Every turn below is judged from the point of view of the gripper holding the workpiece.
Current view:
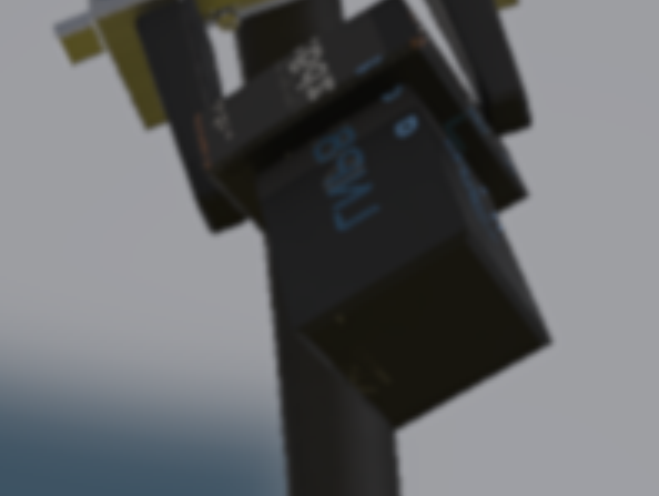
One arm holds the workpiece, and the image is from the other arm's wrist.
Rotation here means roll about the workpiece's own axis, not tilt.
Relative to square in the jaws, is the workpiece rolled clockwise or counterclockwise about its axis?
clockwise
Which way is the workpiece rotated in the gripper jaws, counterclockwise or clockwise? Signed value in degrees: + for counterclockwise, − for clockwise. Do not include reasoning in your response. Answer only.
-16
